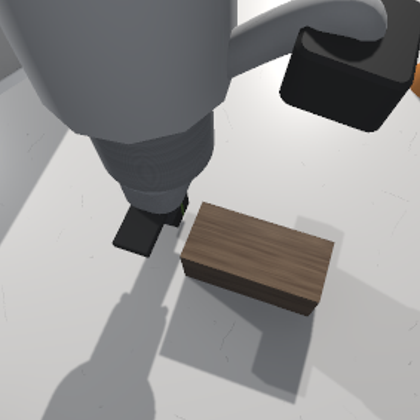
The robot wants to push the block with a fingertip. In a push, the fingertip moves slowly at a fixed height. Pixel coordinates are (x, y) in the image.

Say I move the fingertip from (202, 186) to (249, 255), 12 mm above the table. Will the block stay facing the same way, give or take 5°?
No
